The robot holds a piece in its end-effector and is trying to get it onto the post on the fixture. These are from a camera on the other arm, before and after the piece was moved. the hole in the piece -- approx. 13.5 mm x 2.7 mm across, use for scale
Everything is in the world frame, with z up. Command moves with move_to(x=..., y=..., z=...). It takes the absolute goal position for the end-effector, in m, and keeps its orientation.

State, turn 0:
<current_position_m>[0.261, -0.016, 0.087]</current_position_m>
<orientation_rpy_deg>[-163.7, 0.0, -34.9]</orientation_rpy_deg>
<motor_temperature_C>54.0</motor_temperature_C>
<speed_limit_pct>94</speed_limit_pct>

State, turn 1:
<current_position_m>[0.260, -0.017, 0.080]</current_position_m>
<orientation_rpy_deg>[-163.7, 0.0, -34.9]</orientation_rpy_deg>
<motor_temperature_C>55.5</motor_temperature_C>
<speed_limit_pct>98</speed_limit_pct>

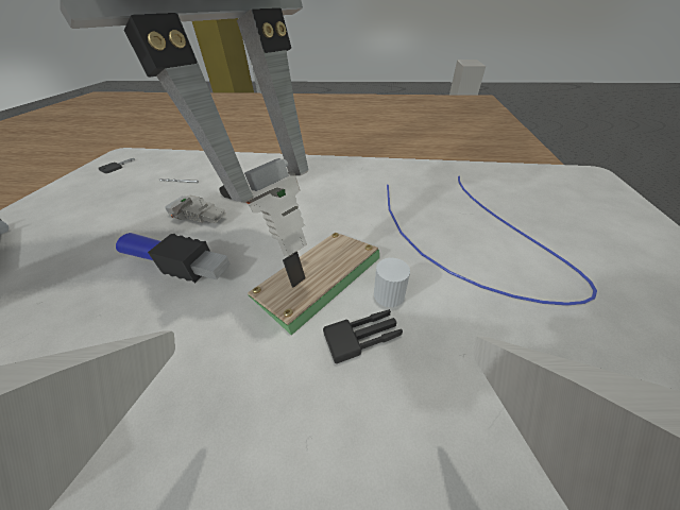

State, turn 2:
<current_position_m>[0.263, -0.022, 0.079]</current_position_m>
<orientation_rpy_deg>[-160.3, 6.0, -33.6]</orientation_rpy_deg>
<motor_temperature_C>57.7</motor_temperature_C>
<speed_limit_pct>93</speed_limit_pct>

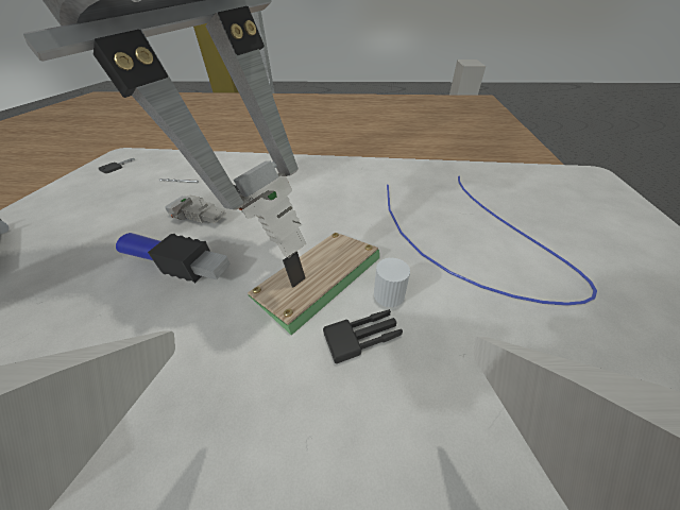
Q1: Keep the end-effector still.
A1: move_to(x=0.263, y=-0.022, z=0.079)
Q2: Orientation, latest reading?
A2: [-160.3, 6.0, -33.6]
